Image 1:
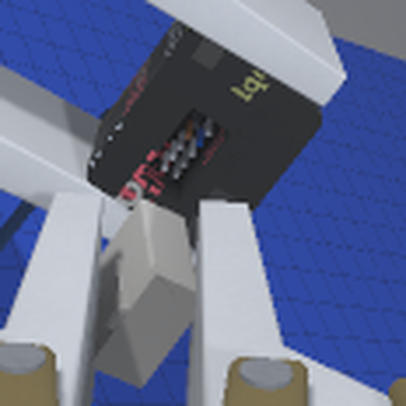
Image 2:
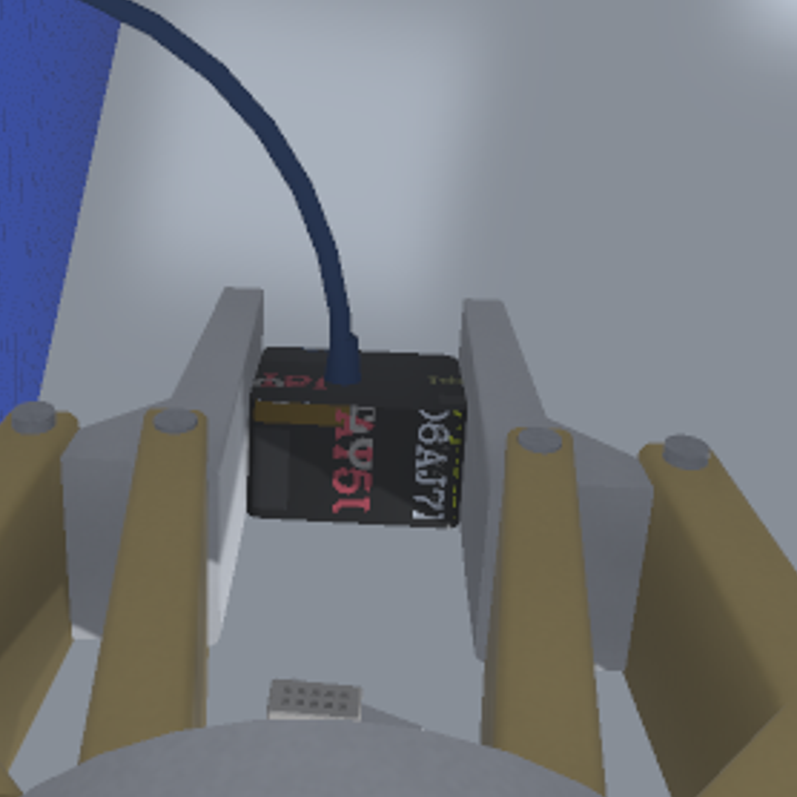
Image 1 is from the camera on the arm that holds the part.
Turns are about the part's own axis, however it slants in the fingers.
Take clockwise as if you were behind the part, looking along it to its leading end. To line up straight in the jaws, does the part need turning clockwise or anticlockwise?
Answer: anticlockwise

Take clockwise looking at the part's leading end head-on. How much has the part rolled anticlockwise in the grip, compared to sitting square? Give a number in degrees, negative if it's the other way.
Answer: +29

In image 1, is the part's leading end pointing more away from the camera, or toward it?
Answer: away

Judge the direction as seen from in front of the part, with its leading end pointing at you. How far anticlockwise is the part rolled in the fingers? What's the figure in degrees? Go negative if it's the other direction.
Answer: +29
